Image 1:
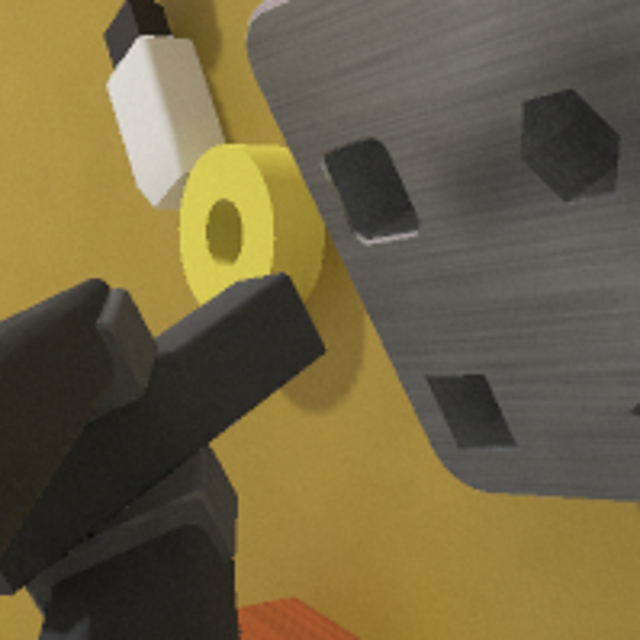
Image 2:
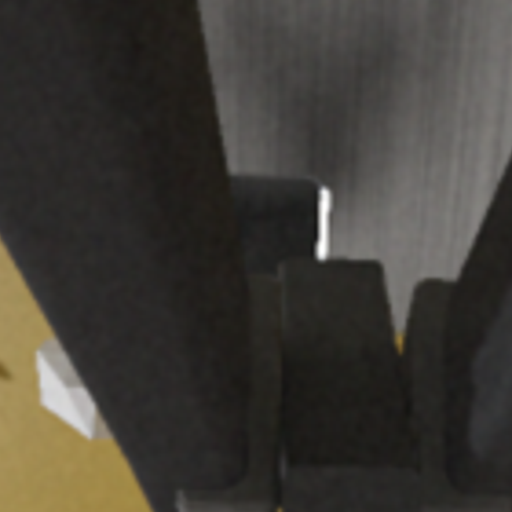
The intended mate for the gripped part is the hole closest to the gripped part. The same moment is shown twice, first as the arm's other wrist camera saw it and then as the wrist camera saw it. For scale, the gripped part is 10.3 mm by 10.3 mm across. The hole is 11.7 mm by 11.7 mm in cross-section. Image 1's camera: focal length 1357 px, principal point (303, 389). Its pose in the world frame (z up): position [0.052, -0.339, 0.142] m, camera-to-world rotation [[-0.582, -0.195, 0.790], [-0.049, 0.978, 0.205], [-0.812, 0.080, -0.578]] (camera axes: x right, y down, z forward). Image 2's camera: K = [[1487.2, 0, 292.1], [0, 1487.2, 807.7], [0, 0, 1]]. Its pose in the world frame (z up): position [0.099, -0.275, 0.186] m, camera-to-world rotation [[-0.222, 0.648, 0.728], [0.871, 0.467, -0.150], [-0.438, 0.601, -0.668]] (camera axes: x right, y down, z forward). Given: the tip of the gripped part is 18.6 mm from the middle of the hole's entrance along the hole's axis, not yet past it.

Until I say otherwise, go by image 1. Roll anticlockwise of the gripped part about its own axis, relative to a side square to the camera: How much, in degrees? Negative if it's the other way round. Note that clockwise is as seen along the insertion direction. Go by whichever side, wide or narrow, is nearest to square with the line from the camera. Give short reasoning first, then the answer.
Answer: Across its tip, its midline runs from (258, 276) to (299, 357)
Square to the camera, that would run from (251, 280) to (307, 355)
So it's rolled about 16° clockwise
Answer: -16
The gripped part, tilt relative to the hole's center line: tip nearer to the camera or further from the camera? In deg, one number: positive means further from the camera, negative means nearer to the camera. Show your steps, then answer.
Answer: Tip at (279, 317)
30 mm back along its center line: (75, 466)
If it were straight, that would be at (65, 464)
The difference has a component of 6.2 px nearer to the camera
At about 3.63 px/mm, that's 6.2 / 3.63 = 1.7 mm
Its rear end leans asin(1.7 / 30) = 3° that way, so its tip points further from the camera
Answer: 3
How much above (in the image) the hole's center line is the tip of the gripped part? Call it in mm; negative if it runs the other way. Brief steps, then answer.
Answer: Tip at (279, 317), hole at (368, 192)
Gap along the axis ≈ 18.6 mm
Pushed straight in, it lands at (391, 240)
Its miss has a component of 52.1 px toward the bottom of the picture
Scale that way ≈ 8.61 px/mm
Offset = 52.1 / 8.61 = 6.1 mm
Answer: -6.1
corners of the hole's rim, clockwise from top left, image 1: (317, 155), (379, 138), (422, 231), (359, 242)
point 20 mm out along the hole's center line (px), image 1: (244, 273)
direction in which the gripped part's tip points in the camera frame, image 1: [0.65, -0.52, 0.55]
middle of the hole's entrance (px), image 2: (266, 234)
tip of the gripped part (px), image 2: (329, 310)
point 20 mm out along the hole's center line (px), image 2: (265, 315)
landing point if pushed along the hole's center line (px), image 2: (325, 235)
